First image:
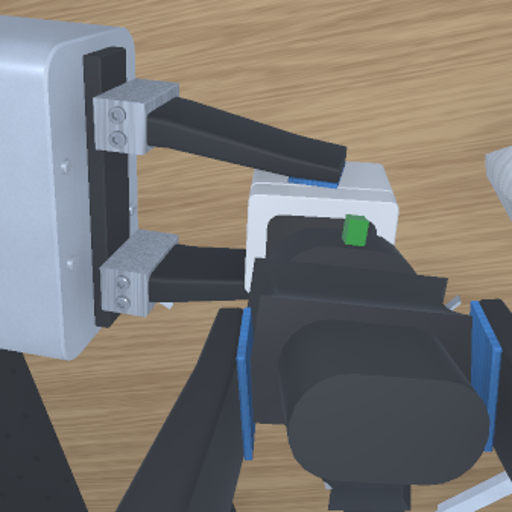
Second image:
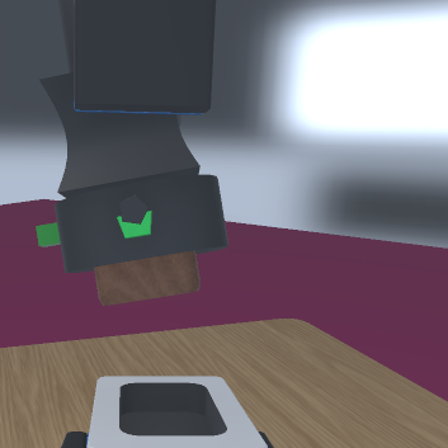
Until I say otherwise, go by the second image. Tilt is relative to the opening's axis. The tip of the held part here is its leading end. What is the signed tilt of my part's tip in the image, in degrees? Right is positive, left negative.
10°
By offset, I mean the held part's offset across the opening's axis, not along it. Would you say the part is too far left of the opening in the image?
Yes
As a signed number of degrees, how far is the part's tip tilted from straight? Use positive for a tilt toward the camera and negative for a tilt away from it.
+6°
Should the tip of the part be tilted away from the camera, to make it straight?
Yes
